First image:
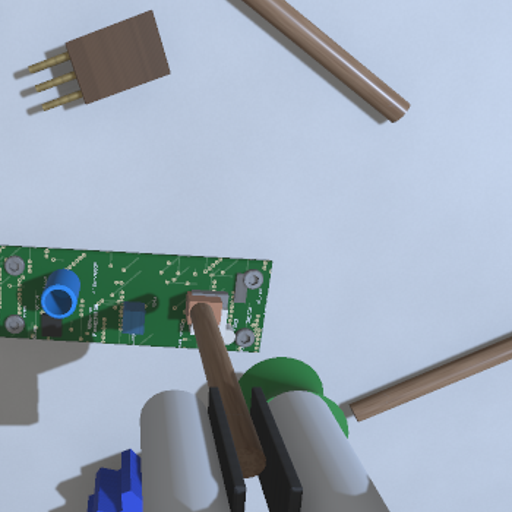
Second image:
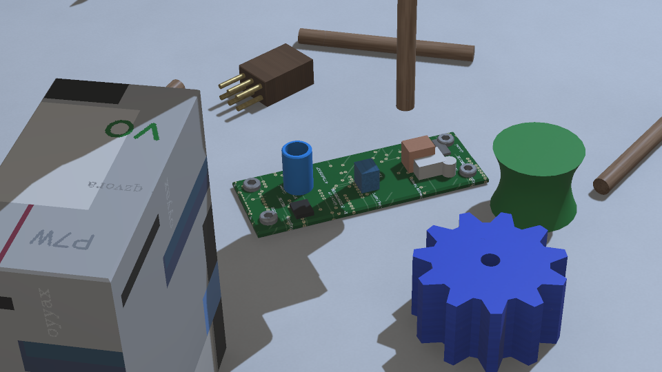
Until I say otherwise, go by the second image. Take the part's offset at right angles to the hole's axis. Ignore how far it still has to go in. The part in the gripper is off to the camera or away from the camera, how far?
Away from the camera, 15 mm.
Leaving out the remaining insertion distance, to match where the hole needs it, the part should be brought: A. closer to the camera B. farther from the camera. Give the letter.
A
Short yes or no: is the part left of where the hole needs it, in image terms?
No
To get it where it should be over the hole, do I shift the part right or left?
left
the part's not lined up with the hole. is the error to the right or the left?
to the right
